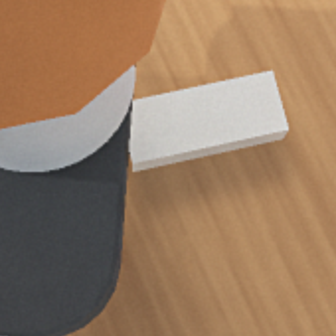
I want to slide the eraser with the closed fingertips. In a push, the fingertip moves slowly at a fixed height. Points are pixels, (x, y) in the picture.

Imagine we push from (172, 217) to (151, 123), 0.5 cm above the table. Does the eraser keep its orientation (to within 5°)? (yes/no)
no
